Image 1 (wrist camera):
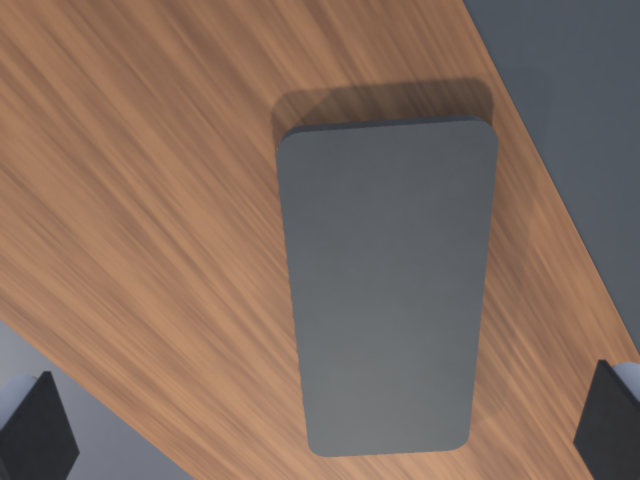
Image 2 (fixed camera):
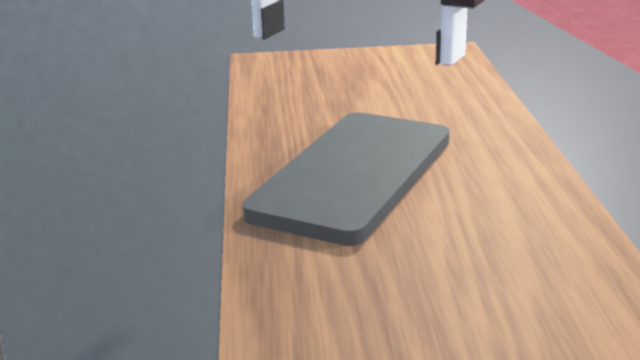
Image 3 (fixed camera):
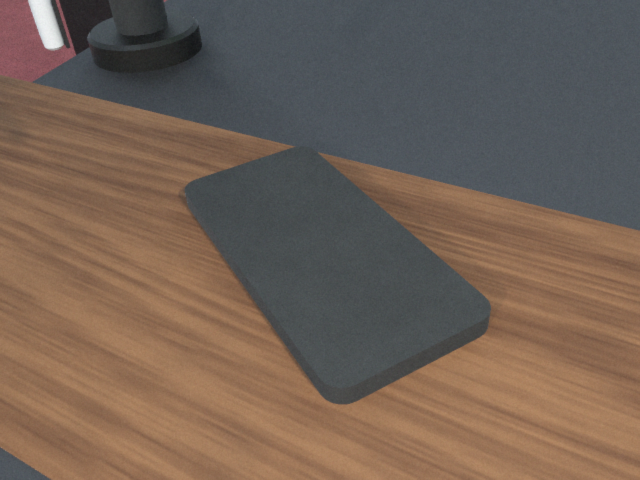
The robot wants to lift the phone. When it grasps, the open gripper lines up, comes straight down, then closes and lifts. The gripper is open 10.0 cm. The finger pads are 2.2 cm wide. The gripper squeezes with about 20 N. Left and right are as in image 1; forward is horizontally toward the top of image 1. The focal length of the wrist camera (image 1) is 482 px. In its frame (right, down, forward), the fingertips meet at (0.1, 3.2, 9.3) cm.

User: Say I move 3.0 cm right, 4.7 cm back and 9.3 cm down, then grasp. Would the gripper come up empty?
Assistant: Yes.

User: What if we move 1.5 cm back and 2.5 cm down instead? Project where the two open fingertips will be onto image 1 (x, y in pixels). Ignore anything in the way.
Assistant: (126, 379) and (519, 370)
